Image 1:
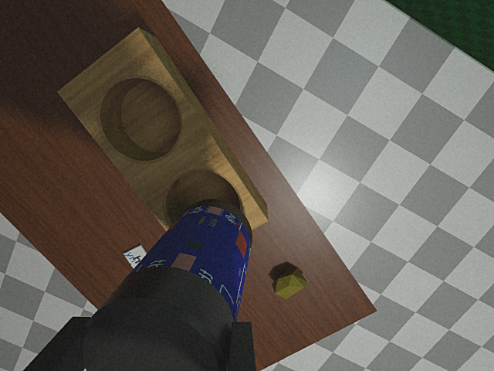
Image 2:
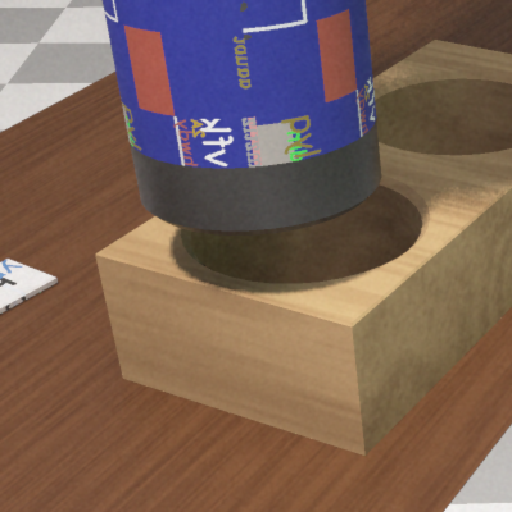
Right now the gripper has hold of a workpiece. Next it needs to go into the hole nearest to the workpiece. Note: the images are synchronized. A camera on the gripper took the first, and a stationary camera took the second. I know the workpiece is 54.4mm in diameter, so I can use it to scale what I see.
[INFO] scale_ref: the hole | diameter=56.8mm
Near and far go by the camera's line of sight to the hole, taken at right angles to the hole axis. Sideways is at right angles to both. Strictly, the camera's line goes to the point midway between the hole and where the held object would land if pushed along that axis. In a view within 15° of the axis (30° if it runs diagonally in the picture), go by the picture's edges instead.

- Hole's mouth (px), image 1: (202, 208)
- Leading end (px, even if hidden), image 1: (214, 234)
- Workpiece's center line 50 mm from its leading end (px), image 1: (195, 274)
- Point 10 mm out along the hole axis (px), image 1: (200, 213)
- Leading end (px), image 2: (263, 190)
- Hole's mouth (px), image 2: (307, 221)
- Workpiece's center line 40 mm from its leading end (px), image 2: (239, 18)
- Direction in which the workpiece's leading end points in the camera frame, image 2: [0.01, 0.87, 0.50]
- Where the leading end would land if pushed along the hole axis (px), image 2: (272, 253)
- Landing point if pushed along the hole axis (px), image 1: (217, 224)
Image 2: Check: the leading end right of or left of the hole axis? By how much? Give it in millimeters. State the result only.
Left, 9.1 mm
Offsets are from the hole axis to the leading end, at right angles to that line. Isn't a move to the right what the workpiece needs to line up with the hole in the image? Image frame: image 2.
Yes
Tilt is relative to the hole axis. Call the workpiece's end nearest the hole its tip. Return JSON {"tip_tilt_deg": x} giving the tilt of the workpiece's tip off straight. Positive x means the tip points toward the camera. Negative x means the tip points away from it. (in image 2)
{"tip_tilt_deg": 4}
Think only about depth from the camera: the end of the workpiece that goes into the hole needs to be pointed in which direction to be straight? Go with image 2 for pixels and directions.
Away from the camera
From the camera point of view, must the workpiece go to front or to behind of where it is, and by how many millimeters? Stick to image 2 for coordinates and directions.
To behind, 14.7 mm
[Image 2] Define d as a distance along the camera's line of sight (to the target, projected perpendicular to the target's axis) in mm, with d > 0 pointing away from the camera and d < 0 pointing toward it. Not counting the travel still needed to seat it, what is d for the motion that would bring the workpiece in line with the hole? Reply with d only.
14.7
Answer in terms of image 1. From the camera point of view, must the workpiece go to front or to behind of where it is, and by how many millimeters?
To front, 8.2 mm
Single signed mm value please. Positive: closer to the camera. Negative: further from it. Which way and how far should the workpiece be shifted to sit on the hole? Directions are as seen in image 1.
8.2
